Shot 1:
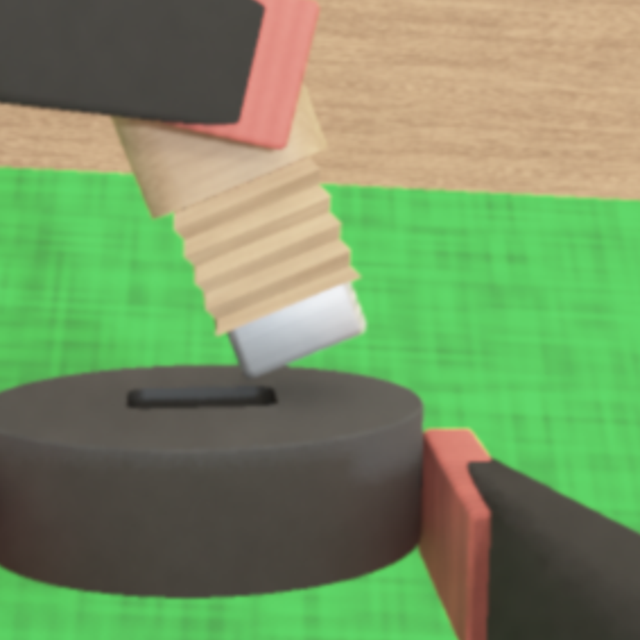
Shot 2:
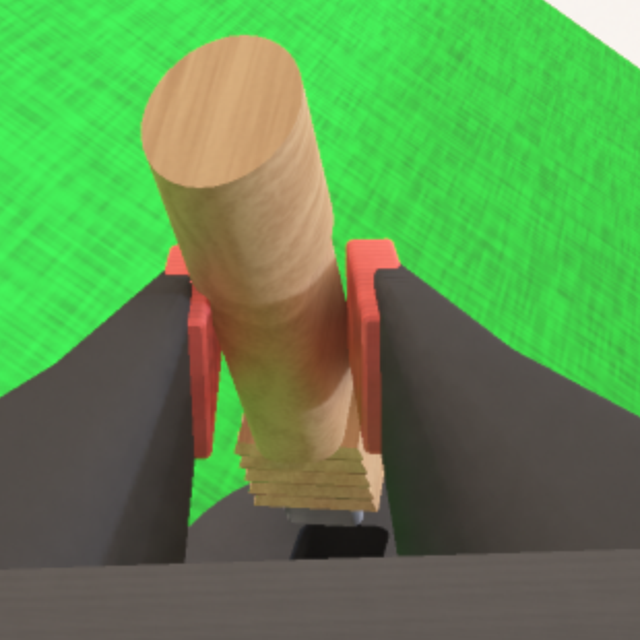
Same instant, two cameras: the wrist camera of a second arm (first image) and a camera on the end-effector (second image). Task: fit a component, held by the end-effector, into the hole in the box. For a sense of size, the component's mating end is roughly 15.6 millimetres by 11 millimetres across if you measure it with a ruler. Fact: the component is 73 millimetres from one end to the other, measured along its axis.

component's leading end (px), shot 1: [303, 349]
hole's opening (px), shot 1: [201, 397]
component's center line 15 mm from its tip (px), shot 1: [257, 231]
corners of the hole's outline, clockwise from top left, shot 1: [127, 388], [272, 385], [280, 405], [125, 409]
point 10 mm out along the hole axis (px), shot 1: [199, 313]
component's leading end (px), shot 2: [332, 480]
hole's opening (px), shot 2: [334, 563]
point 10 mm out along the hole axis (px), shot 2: [328, 506]
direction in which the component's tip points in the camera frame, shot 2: [0.18, 0.60, 0.78]
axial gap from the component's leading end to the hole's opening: 5.0 mm
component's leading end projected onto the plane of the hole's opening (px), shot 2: [335, 508]
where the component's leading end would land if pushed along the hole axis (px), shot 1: [303, 391]

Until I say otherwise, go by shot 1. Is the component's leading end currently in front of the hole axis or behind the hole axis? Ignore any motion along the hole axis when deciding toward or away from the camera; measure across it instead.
behind

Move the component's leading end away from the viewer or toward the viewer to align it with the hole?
toward

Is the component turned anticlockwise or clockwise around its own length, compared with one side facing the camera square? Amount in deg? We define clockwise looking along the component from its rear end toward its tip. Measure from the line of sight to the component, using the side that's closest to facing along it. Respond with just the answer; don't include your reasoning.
anticlockwise, 1.0 degrees

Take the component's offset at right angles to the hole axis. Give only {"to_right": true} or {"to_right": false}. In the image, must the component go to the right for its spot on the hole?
{"to_right": false}

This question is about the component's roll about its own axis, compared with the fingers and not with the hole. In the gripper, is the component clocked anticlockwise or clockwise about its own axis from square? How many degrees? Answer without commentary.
clockwise, 11.6 degrees

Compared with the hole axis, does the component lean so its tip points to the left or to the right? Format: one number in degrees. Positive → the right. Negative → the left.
20.9

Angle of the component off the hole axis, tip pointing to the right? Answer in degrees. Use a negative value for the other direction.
20.9
